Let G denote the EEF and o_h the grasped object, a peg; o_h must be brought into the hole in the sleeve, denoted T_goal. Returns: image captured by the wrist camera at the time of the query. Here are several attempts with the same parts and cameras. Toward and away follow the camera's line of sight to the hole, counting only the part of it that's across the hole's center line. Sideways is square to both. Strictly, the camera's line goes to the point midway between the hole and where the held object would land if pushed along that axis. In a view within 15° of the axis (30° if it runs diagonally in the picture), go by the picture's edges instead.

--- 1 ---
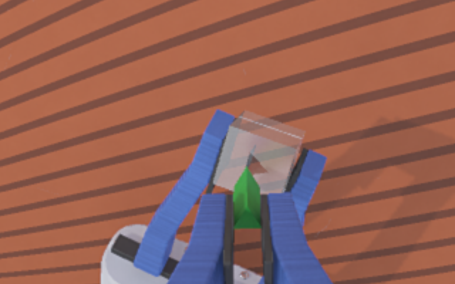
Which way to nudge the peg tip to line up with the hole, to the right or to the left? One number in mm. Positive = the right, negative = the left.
+1

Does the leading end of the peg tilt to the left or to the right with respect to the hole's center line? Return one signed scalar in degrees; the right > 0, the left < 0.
-14

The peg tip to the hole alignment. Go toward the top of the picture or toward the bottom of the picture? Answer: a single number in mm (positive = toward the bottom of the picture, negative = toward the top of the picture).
-2

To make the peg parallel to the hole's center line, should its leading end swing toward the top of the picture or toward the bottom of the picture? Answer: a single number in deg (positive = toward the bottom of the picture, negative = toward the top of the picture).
+5
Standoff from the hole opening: 8 mm

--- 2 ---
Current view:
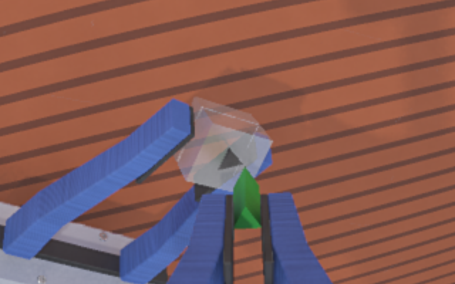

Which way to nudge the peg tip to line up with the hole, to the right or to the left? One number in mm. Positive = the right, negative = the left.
-1

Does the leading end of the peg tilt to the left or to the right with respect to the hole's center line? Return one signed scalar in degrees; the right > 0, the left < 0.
+13

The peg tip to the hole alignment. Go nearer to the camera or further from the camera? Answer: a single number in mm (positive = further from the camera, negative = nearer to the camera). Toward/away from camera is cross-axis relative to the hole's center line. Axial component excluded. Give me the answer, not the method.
-4

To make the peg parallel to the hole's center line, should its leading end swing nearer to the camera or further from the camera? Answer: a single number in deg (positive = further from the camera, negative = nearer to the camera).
-16
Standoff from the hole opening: 9 mm
